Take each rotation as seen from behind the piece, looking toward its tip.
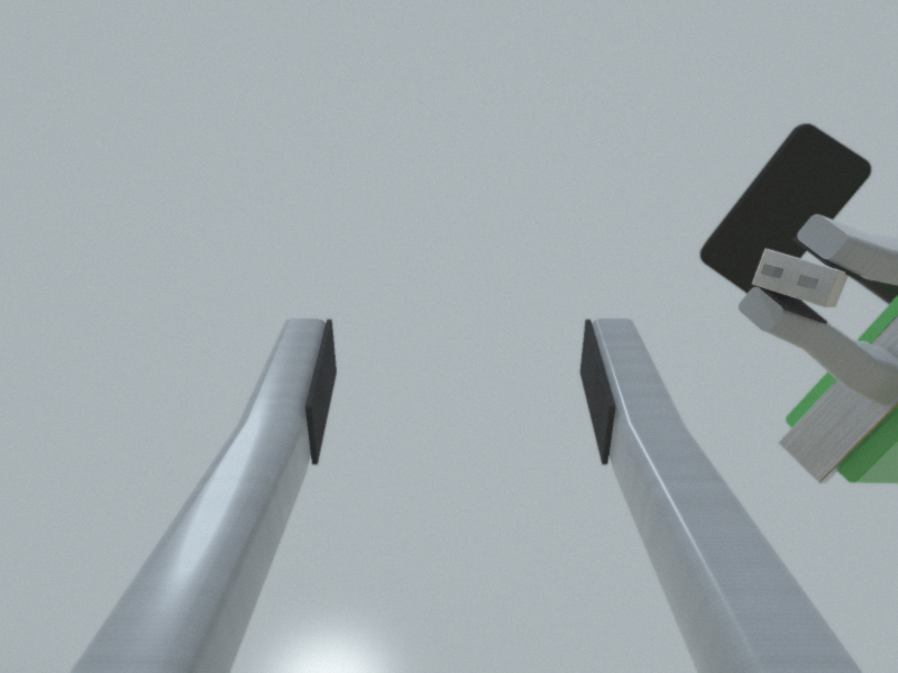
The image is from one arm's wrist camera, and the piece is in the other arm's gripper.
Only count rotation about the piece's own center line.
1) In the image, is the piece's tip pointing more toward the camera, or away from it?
Toward
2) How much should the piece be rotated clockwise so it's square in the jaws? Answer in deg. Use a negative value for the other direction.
-20
